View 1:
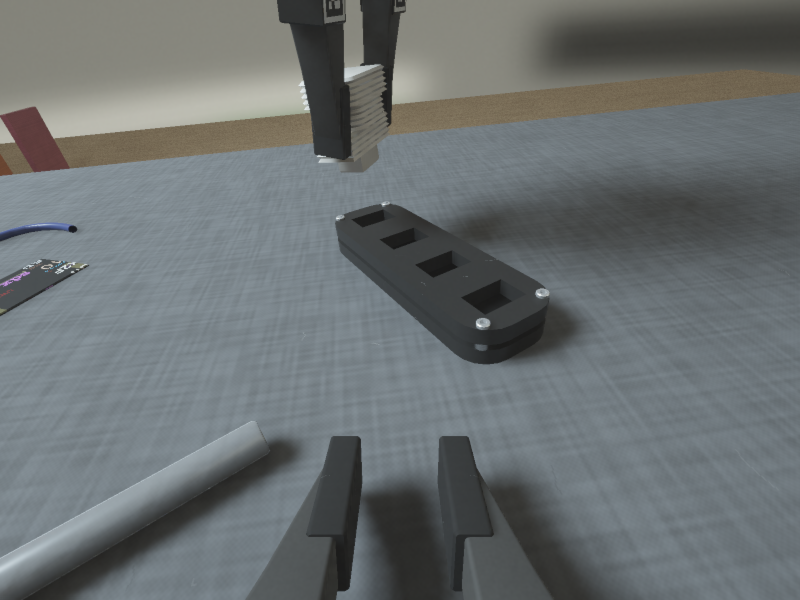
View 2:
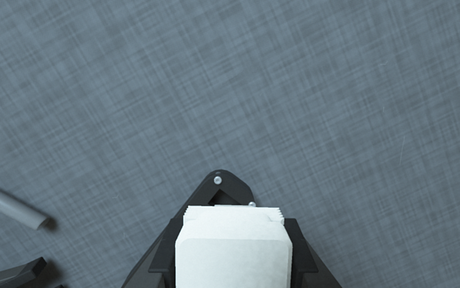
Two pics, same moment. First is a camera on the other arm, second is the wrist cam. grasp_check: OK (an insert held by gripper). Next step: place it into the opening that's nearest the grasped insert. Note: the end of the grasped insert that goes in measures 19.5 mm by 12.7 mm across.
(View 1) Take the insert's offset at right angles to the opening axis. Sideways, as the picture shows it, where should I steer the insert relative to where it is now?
Further right

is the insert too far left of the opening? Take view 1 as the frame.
yes

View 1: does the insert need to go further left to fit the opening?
no

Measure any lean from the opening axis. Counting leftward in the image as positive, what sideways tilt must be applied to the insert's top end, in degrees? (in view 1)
-3°

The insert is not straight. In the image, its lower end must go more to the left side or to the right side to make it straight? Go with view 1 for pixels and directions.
left

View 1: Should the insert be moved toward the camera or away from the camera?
toward the camera

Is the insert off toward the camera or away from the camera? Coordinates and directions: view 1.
away from the camera
